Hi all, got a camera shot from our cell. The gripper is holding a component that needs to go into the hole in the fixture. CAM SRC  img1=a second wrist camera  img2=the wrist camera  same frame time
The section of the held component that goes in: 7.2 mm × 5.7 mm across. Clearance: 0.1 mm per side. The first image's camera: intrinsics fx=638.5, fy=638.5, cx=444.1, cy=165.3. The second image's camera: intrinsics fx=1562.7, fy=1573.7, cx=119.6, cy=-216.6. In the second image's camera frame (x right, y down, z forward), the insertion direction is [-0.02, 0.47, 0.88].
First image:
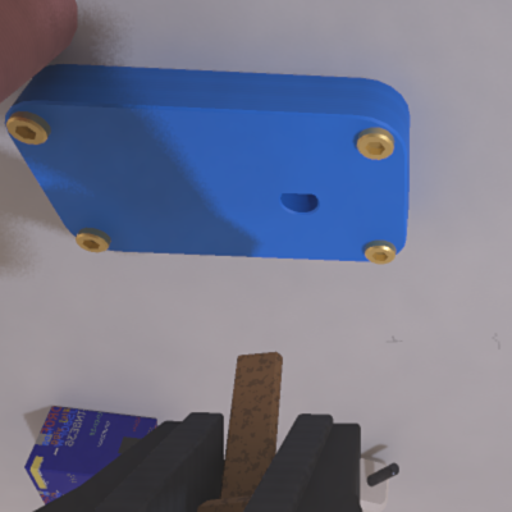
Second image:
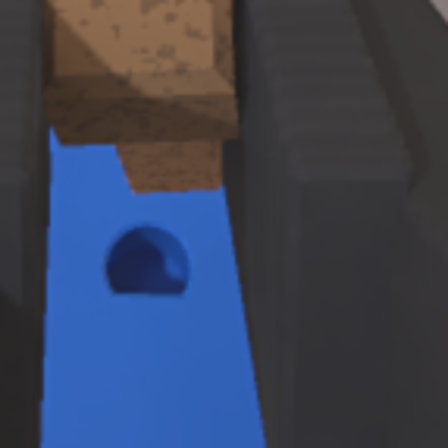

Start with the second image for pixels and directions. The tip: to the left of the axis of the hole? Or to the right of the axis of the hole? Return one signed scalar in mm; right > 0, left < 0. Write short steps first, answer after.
Tip at (175, 162), hole at (148, 267)
Gap along the axis ≈ 33.3 mm
Pushed straight in, it lands at (155, 260)
Its miss has a component of 7.1 px right
Scale that way ≈ 11.2 px/mm
Offset = 7.1 / 11.2 = 0.6 mm
Final answer: 0.6

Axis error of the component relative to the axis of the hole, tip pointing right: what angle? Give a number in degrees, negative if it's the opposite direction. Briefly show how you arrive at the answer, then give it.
Tip at (175, 162)
30 mm back along its center line: (136, 13)
If it were straight, that would be at (204, 15)
The difference has a component of 67.8 px left
At about 18.61 px/mm, that's 67.8 / 18.61 = 3.6 mm
Its tail end leans asin(3.6 / 30) = 7° that way, so its tip points right
Final answer: 7

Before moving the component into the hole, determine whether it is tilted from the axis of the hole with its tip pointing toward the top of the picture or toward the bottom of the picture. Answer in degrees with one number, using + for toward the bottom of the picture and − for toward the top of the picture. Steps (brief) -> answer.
Tip at (175, 162)
30 mm back along its center line: (136, 13)
If it were straight, that would be at (204, 15)
The difference has a component of 3.3 px toward the top of the picture
At about 17.83 px/mm, that's 3.3 / 17.83 = 0.2 mm
Its tail end leans asin(0.2 / 30) = 0° that way
Final answer: 0

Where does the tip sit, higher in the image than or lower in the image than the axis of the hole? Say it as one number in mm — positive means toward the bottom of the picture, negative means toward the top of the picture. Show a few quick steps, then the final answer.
Tip at (175, 162), hole at (148, 267)
Gap along the axis ≈ 33.3 mm
Pushed straight in, it lands at (155, 260)
Its miss has a component of 7.3 px toward the top of the picture
Scale that way ≈ 11.58 px/mm
Offset = 7.3 / 11.58 = 0.6 mm
Final answer: -0.6

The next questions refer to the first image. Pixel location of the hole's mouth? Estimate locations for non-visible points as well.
(299, 202)

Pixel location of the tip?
(260, 359)

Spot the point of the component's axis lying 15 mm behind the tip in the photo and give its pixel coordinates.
(250, 453)

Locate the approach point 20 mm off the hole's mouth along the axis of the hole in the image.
(279, 287)

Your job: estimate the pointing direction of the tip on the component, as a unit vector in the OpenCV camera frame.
[-0.10, -0.72, 0.68]

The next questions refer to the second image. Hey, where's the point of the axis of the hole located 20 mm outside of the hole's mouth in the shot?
(158, 215)

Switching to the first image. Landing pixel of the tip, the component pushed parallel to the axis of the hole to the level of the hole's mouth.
(296, 204)

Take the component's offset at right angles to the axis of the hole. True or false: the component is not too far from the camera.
False

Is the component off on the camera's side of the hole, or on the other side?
the other side
